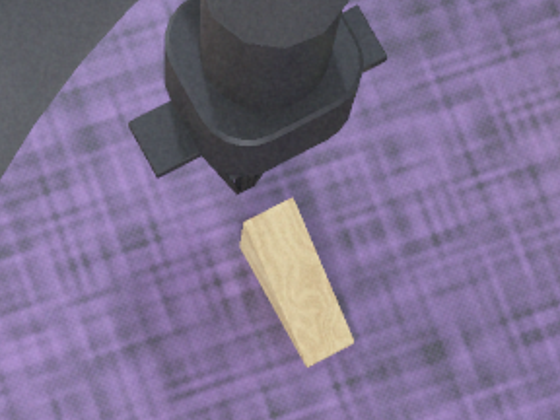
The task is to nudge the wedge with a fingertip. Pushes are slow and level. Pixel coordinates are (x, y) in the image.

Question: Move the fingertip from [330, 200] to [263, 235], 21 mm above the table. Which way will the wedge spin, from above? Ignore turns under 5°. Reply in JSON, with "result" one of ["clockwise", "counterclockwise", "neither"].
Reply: {"result": "counterclockwise"}
